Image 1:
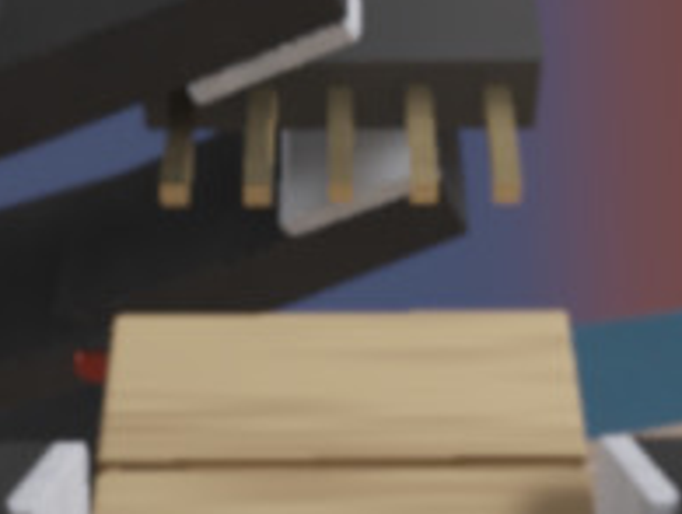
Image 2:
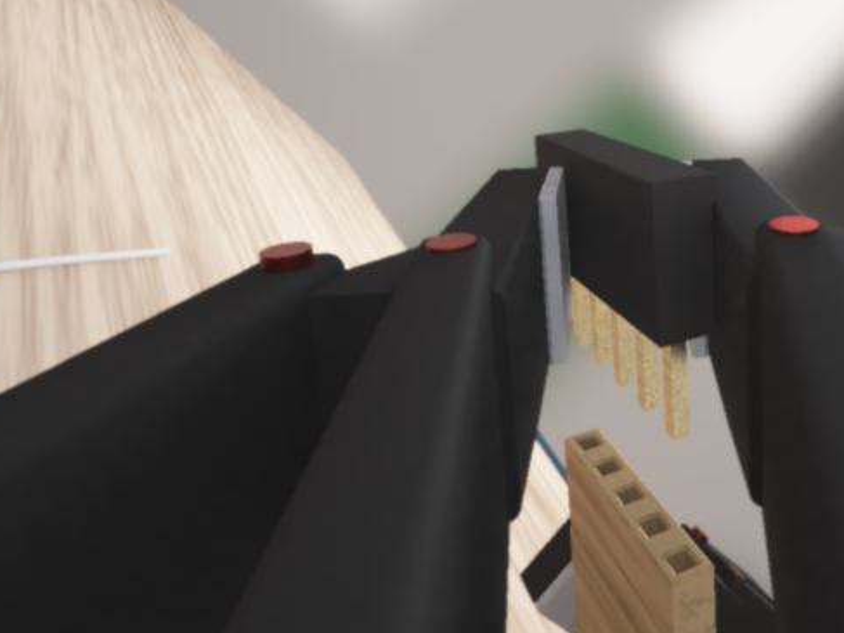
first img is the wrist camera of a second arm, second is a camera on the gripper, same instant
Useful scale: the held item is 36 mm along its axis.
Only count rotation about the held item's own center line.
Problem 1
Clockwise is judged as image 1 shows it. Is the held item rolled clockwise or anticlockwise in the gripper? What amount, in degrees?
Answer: 25° clockwise
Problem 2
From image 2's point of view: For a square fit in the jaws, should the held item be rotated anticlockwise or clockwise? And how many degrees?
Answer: 25° clockwise
